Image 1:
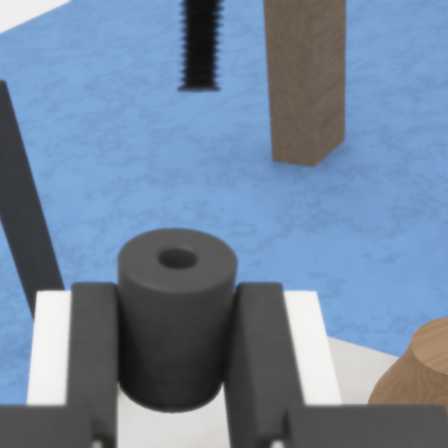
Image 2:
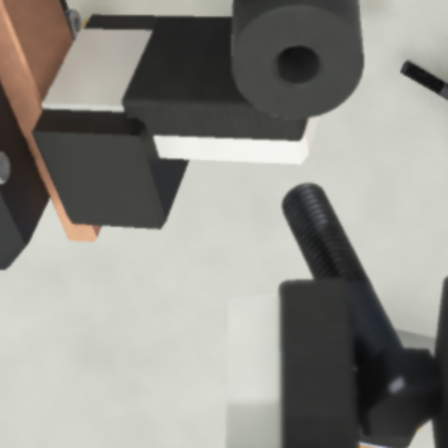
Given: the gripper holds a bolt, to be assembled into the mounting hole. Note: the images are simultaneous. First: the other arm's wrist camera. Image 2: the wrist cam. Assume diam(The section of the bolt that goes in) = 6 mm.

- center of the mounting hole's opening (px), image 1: [177, 256]
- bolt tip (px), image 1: [198, 91]
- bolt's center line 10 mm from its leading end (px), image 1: [202, 5]
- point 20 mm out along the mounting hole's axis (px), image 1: [186, 128]
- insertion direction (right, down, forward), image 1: [0.00, 0.77, 0.64]
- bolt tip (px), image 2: [302, 200]
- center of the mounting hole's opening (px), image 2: [297, 67]
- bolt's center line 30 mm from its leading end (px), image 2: [387, 373]
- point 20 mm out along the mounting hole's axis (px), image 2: [301, 165]
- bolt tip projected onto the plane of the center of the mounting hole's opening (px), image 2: [298, 75]
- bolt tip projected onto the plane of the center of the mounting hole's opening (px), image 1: [186, 256]
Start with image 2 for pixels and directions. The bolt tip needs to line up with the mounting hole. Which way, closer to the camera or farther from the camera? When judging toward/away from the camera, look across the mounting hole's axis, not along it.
closer
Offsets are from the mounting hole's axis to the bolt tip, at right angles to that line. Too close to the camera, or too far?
Too far.
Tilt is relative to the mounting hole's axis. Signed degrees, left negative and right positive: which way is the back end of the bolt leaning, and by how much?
+17°
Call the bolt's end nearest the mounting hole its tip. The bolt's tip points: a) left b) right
a
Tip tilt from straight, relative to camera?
2° away from the camera.
